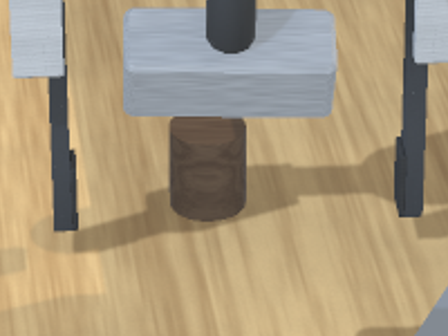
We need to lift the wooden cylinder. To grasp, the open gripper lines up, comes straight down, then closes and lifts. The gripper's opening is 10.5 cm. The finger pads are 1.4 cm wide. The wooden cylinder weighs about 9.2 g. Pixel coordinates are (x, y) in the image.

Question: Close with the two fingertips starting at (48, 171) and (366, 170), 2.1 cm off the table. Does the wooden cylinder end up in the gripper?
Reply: No
